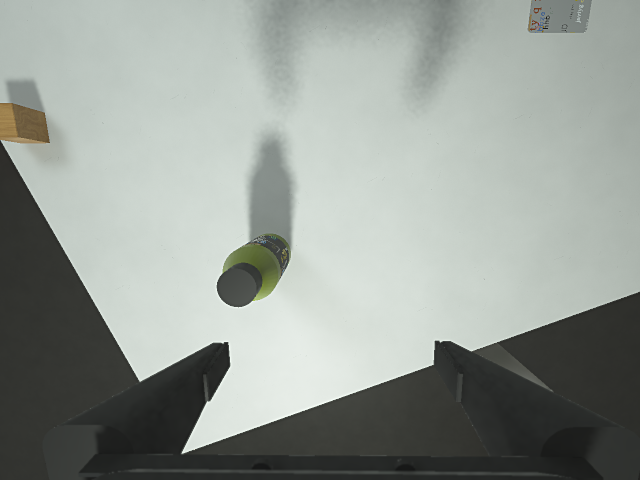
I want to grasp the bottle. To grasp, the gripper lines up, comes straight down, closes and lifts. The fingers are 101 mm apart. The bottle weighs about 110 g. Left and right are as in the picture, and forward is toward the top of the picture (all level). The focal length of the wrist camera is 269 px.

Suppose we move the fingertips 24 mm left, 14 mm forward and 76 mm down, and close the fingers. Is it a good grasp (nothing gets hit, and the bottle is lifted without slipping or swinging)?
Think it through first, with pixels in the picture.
Open fingertips: (233, 279) and (364, 278)
Their height above the table: 89 mm
Way in: a finger hits the bottle at (221, 298).
Answer: No
